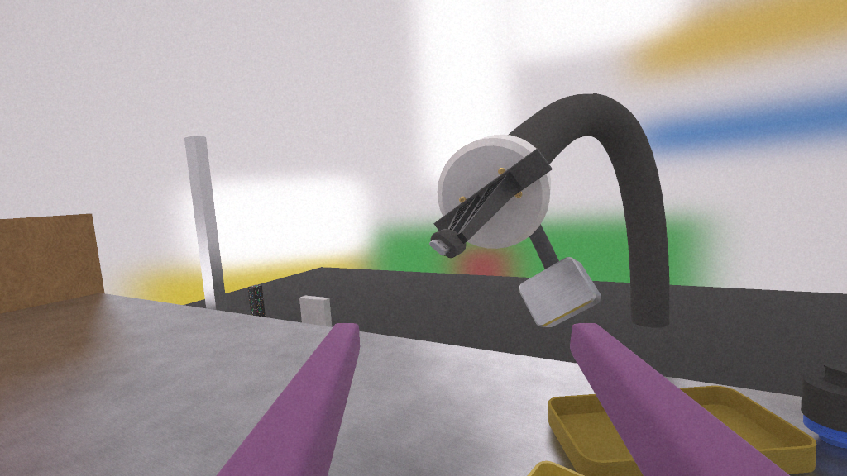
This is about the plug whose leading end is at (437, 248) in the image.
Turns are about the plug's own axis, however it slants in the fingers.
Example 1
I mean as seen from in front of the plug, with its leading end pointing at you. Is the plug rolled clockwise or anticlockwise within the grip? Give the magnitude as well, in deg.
anticlockwise, 19 degrees
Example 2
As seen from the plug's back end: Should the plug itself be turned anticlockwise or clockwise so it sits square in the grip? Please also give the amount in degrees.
anticlockwise, 19 degrees
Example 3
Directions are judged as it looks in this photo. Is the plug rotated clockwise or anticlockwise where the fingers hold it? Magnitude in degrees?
anticlockwise, 19 degrees
